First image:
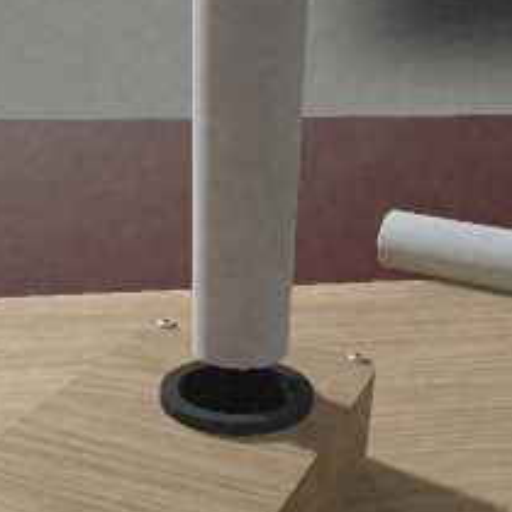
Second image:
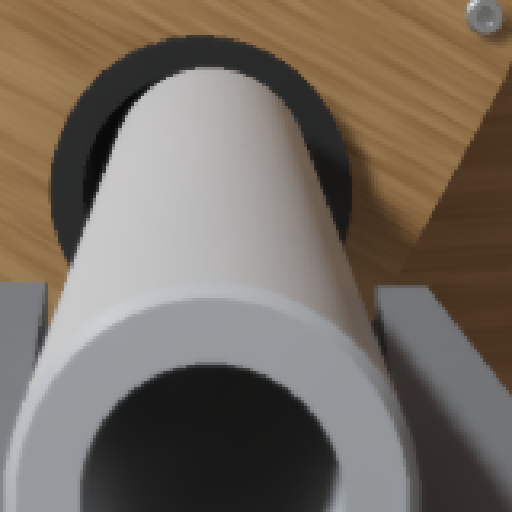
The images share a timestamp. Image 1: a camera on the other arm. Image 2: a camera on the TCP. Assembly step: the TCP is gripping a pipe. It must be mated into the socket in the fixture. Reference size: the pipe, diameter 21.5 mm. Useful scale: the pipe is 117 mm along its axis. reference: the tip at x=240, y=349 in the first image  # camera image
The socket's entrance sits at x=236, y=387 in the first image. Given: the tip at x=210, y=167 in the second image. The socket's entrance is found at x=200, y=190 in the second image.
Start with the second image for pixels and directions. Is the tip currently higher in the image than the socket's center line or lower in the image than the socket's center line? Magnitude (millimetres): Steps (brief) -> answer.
Tip at x=210, y=167, socket at x=200, y=190
Gap along the axis ≈ 7.4 mm
Pushed straight in, it lands at x=210, y=156
Its miss has a component of 34.4 px toward the top of the picture
Scale that way ≈ 8.94 px/mm
Offset = 34.4 / 8.94 = 3.8 mm
Final answer: Higher, 3.8 mm
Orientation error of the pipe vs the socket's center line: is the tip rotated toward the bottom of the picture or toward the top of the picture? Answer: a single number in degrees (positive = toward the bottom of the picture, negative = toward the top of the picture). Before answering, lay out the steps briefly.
Tip at x=210, y=167
50 mm back along its center line: x=210, y=252
If it were straight, that would be at x=210, y=261
The difference has a component of 8.9 px toward the top of the picture
At about 12.01 px/mm, that's 8.9 / 12.01 = 0.7 mm
Its tail end leans asin(0.7 / 50) = 1° that way, so its tip points toward the bottom of the picture
Final answer: +1
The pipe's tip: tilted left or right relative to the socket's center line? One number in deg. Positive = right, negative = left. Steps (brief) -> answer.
Tip at x=210, y=167
50 mm back along its center line: x=210, y=252
If it were straight, that would be at x=210, y=261
The difference has a component of 0.4 px right
At about 11.79 px/mm, that's 0.4 / 11.79 = 0.0 mm
Its tail end leans asin(0.0 / 50) = 0° that way
Final answer: 0
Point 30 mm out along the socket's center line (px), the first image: x=240, y=255
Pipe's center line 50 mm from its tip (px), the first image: x=247, y=109
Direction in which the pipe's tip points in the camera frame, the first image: [-0.02, 0.85, 0.53]
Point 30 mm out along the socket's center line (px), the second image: x=199, y=243
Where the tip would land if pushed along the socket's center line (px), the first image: x=239, y=380
